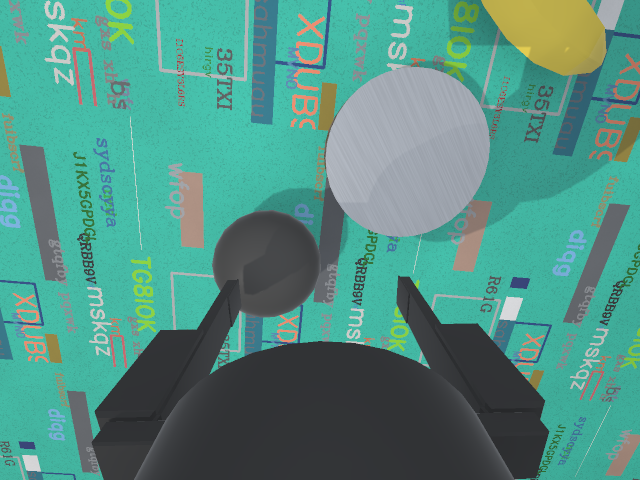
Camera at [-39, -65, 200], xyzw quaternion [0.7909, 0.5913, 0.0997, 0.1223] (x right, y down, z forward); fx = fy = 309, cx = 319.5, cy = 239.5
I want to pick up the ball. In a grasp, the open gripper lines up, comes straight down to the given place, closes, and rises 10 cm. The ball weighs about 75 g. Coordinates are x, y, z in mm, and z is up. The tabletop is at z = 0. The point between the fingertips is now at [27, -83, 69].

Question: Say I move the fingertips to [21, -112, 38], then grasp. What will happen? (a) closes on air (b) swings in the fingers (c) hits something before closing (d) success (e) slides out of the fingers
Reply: d

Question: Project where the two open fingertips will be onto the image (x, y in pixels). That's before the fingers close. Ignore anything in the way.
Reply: [200, 269] and [331, 267]

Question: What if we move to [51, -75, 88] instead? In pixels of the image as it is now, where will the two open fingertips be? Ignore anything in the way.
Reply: [267, 356] and [437, 352]

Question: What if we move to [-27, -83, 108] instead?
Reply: [144, 197] and [392, 192]

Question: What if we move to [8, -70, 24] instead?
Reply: [267, 222] and [393, 220]

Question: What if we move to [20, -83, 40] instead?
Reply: [247, 257] and [381, 254]

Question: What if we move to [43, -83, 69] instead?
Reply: [251, 319] and [403, 316]

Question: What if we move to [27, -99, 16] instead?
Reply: [236, 259] and [352, 257]

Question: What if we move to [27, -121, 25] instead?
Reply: [200, 274] and [320, 271]

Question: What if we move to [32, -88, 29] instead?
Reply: [250, 269] and [373, 267]
